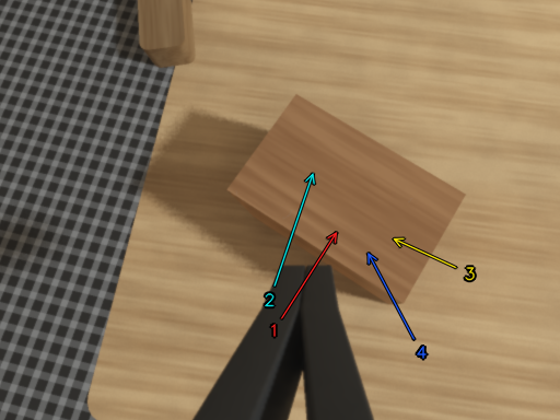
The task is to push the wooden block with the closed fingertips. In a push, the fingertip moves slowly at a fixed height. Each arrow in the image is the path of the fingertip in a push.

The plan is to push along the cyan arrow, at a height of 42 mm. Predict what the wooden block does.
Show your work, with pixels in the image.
The push goes from (274, 286) to (312, 174).
In the image, it goes mostly up.
The center of mass is at (346, 207).
The push's line passes left of the center of mass.
Pushing up, left of the center of mass, turns it clockwise.
Answer: It slides, and turns clockwise by about 40° (seen from above).
